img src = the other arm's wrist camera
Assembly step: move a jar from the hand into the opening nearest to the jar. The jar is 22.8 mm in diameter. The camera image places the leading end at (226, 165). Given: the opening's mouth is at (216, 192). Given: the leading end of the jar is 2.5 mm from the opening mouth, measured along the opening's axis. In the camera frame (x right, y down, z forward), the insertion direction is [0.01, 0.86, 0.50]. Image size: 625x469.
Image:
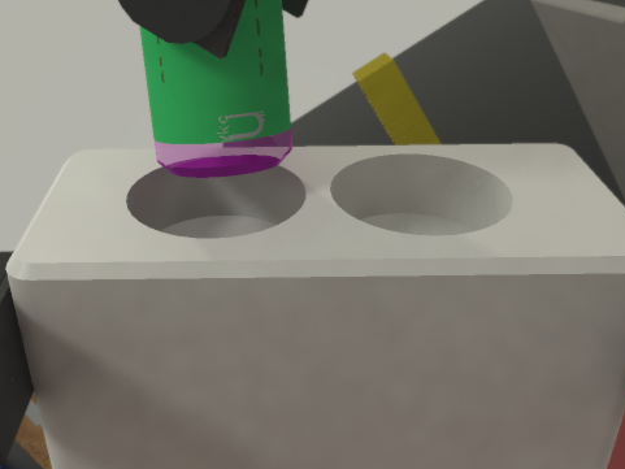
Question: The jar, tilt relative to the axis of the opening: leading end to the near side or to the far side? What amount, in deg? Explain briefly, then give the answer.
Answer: If it were straight, the jar would be seen about 65° from end-on
It's seen about 79° from end-on
Its tail end leans 79 - 65 = 14° to the far side, so its leading end points to the near side
Answer: Near side, 14°
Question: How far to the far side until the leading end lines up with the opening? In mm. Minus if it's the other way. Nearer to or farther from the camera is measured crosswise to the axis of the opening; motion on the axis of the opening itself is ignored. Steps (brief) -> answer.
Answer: Leading end at (226, 165), opening at (216, 192)
Gap along the axis ≈ 2.5 mm
Pushed straight in, it lands at (226, 178)
Its miss has a component of 13.8 px to the far side
Scale that way ≈ 2.65 px/mm
Offset = 13.8 / 2.65 = 5.2 mm
Answer: -5.2
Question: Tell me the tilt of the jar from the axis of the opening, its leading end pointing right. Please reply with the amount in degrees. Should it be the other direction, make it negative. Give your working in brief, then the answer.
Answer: Leading end at (226, 165)
10 mm back along its center line: (220, 106)
If it were straight, that would be at (223, 109)
The difference has a component of 3.1 px left
At about 6.12 px/mm, that's 3.1 / 6.12 = 0.5 mm
Its tail end leans asin(0.5 / 10) = 3° that way, so its leading end points right
Answer: 3
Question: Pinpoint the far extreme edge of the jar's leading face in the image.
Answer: (225, 155)
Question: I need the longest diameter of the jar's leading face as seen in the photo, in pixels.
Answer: 111 px
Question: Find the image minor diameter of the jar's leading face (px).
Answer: 21 px
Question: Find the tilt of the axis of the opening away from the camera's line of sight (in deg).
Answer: 63°
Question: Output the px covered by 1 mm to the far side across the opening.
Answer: 2.8
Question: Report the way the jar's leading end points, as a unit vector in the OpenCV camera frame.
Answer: [0.08, 0.96, 0.28]
